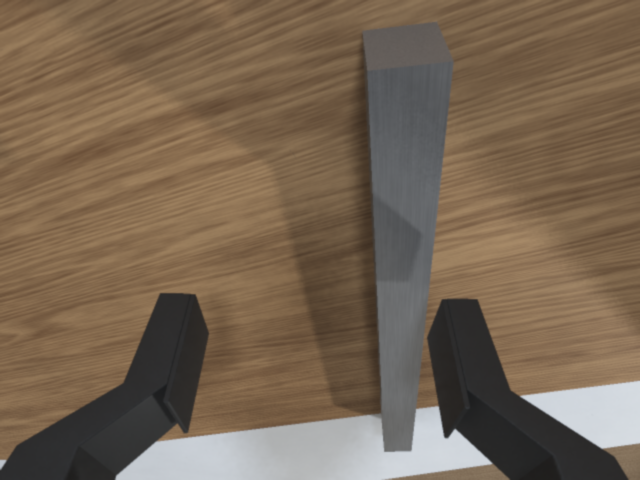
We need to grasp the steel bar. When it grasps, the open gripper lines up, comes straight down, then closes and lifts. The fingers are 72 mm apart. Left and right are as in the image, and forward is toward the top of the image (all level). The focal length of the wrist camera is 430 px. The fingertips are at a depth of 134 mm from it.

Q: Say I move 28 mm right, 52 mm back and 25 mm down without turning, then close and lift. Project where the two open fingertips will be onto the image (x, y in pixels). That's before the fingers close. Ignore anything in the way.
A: (300, 330) and (464, 333)

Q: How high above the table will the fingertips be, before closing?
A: 5 mm

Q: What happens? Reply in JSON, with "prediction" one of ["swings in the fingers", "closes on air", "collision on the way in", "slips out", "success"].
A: {"prediction": "success"}
